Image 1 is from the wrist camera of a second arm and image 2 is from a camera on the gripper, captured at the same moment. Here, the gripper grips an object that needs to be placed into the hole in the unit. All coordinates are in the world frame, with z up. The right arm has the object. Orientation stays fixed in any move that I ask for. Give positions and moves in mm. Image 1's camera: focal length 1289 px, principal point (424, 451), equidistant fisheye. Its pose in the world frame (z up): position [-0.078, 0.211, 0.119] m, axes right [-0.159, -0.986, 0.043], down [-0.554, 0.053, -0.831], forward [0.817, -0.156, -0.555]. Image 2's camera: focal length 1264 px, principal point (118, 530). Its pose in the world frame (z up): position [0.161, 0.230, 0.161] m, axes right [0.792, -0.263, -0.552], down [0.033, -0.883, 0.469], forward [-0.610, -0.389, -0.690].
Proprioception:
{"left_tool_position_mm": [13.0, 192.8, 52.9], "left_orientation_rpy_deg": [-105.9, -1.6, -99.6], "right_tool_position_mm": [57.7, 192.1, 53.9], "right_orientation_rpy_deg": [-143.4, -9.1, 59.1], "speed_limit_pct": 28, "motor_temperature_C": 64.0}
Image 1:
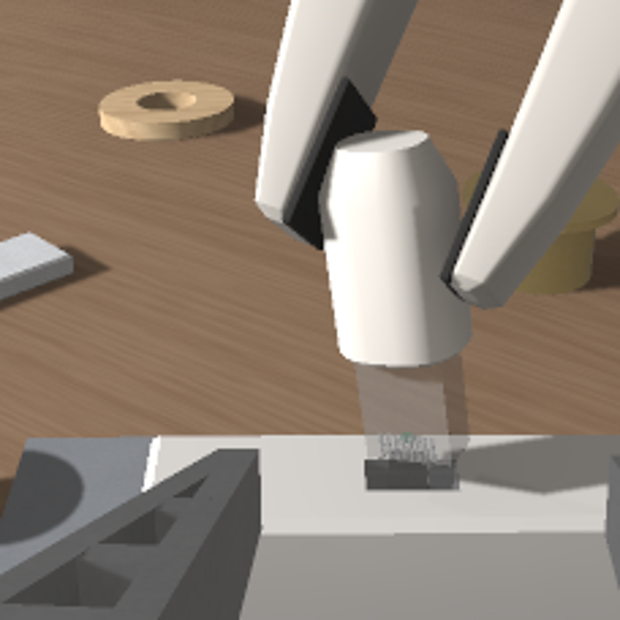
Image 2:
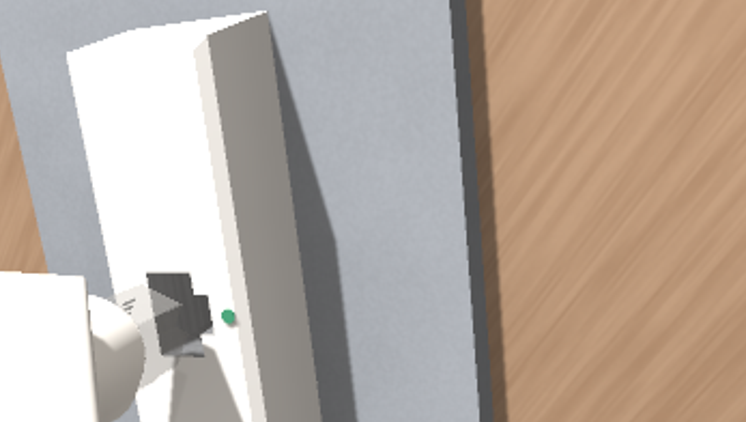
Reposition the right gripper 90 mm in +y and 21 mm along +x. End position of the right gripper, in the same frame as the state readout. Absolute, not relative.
[78.7, 282.1, 53.9]
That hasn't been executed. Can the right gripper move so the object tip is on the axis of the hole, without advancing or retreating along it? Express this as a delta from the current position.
[1.5, 0.6, 0.0]
